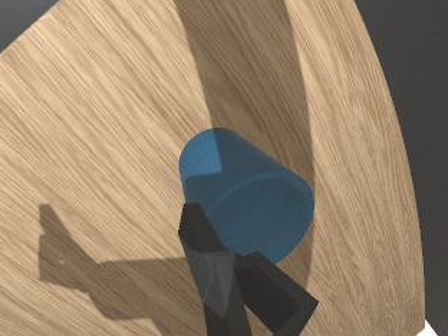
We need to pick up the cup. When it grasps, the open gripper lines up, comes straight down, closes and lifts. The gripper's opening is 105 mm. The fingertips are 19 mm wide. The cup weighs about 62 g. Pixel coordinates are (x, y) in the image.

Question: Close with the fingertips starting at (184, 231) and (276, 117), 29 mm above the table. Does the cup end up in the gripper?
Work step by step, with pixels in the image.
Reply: Way in: clear.
The fingers overlap it by 56 mm from their tips.
Width at the pads: 78 mm
Once gripped, the pads press on it head-on.
Weight: about 62 g
Center of mass: (231, 188), 2 mm horizontally from the middle of where it's gripped
The pads can hold that.
Answer: Yes
